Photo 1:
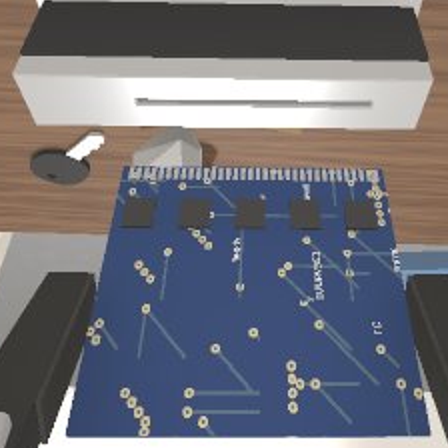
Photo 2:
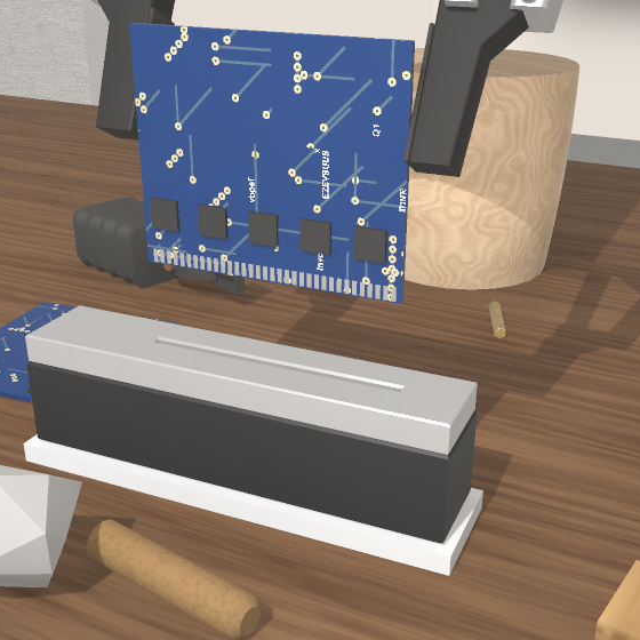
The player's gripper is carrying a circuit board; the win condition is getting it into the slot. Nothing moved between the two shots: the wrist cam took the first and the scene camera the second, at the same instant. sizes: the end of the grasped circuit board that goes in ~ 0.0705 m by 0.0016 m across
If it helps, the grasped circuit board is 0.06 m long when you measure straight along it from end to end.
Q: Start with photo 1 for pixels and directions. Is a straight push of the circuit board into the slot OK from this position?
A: Yes. It's lined up and straight, so push it straight in.
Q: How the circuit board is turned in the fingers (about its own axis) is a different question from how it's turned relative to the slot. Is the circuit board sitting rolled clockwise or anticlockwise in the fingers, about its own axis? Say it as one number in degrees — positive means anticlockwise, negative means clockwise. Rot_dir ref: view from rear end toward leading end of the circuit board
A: 0
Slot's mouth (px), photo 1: (254, 103)
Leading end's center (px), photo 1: (253, 168)
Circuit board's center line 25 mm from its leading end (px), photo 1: (252, 259)
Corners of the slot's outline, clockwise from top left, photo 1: (139, 99), (369, 102), (367, 107), (140, 104)
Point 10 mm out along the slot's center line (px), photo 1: (254, 130)
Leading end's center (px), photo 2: (269, 280)
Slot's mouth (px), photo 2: (271, 362)
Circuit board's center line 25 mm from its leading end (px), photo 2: (267, 183)
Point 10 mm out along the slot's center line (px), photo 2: (270, 327)
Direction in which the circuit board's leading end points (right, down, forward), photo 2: [-0.01, 0.91, 0.42]
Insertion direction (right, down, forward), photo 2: [-0.01, 0.91, 0.42]
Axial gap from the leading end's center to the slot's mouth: 23 mm
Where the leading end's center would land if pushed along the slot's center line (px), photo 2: (271, 362)
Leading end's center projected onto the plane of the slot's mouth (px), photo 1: (254, 103)
